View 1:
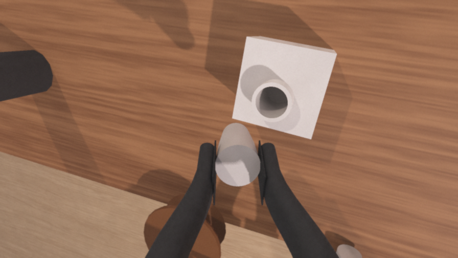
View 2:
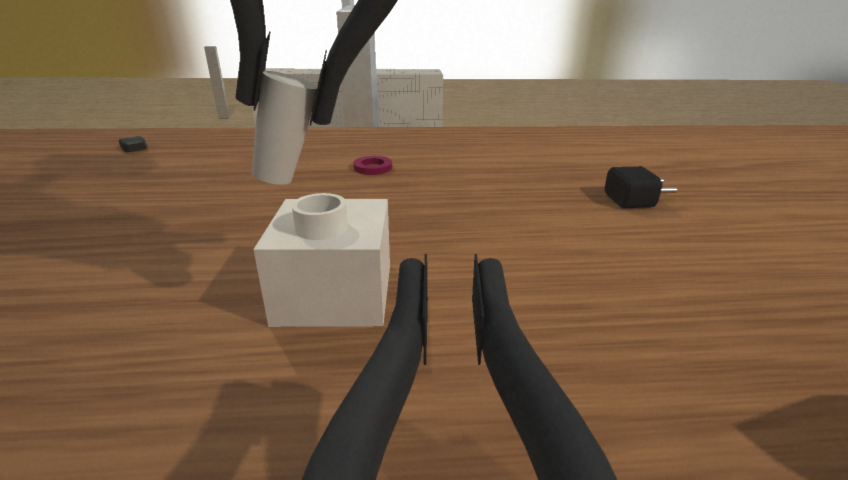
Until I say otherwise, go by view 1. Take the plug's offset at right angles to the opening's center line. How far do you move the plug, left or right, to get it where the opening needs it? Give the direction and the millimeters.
17 mm right

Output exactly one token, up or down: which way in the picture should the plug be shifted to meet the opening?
up

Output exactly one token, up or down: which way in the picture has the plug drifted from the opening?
down

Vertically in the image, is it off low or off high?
Low

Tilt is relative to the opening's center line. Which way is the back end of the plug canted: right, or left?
It's canted right.

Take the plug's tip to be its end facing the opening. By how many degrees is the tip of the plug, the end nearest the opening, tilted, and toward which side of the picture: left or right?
18° to the left
